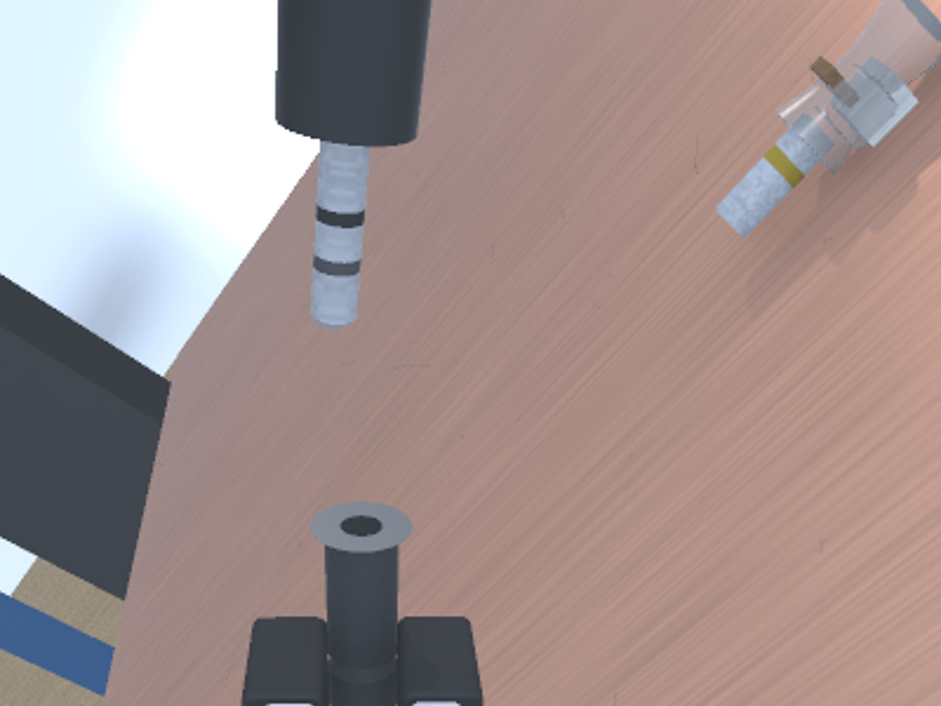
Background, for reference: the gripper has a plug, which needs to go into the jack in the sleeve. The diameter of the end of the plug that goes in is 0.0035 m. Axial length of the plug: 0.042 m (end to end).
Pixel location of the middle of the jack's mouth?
(361, 526)
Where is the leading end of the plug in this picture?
(332, 322)
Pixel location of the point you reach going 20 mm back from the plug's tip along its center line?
(353, 25)
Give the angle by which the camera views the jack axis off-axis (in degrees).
61.0°
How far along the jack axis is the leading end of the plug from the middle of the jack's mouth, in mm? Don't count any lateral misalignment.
24.2 mm
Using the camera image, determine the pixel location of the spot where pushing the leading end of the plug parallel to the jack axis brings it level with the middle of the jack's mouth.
(339, 587)
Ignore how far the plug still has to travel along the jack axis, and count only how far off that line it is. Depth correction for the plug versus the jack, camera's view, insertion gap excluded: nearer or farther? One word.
farther
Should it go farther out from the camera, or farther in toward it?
Farther out from the camera, 11.3 mm.
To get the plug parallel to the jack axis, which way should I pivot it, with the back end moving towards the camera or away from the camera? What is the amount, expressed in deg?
Away, 3.1°
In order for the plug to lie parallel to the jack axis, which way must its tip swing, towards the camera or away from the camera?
Towards
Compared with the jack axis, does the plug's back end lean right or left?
Right
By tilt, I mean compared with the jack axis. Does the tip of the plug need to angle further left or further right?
Further right
